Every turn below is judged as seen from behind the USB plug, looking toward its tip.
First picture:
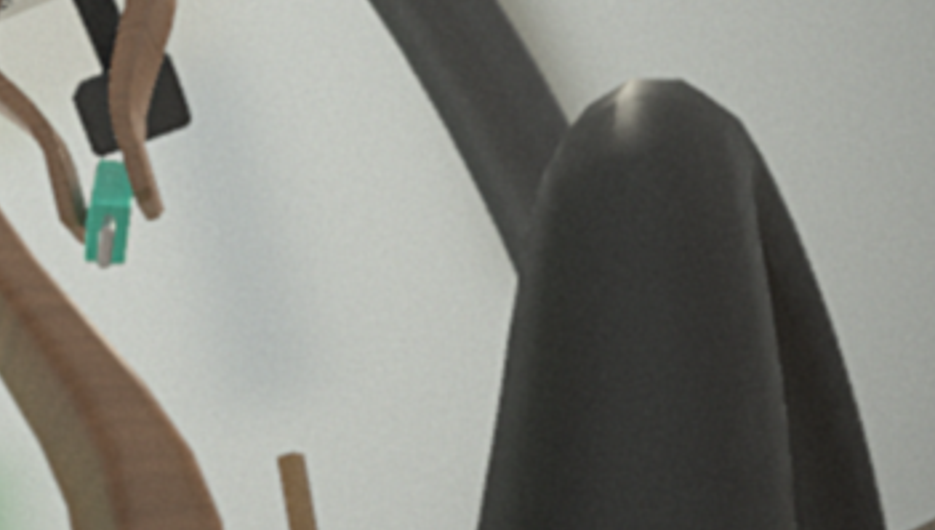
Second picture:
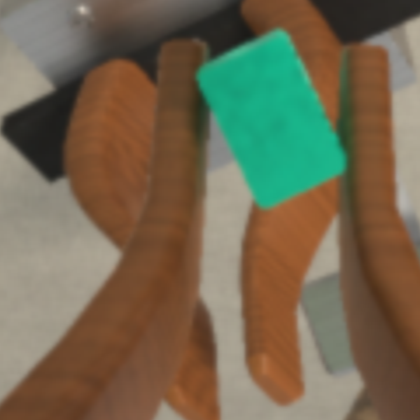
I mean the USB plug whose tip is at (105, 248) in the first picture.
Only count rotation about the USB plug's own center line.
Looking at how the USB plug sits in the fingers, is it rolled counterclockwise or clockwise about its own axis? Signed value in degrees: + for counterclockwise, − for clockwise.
27
